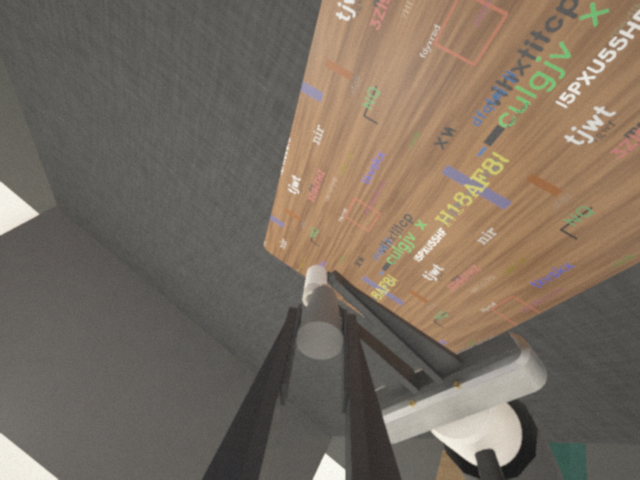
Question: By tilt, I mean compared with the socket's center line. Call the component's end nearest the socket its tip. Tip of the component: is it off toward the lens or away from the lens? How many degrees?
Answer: Away from the lens, 3°

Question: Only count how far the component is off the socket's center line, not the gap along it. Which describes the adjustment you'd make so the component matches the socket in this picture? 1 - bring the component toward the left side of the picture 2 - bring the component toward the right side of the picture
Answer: 1

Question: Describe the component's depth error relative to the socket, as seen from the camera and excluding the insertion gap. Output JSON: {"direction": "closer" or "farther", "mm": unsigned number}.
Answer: {"direction": "closer", "mm": 7}

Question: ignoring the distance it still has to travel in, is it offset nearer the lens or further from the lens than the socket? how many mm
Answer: nearer the lens, 7 mm

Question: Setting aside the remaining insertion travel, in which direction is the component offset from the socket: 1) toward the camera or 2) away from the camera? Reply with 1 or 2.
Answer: 1
